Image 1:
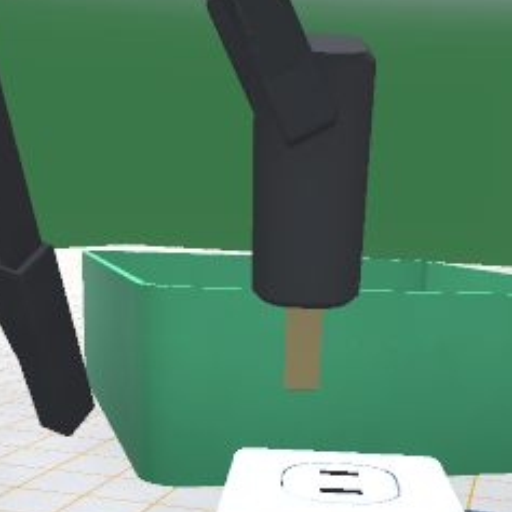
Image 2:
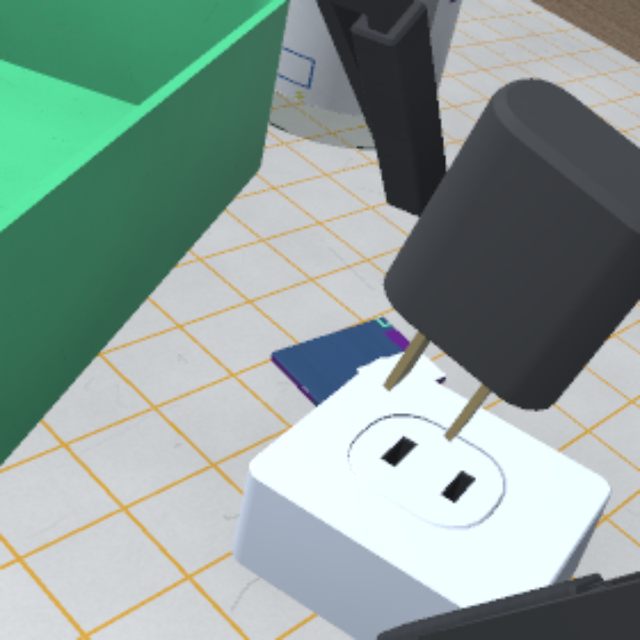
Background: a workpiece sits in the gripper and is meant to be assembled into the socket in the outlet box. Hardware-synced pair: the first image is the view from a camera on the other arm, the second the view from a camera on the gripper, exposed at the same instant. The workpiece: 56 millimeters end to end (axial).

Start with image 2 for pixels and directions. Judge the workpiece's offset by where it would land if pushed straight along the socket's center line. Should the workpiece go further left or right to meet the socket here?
right
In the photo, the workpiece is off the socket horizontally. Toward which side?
The left side
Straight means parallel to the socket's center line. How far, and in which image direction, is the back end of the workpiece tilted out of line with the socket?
13° to the right
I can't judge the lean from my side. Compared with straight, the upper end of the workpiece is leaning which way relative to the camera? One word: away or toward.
toward
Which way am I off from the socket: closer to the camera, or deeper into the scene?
Closer to the camera.
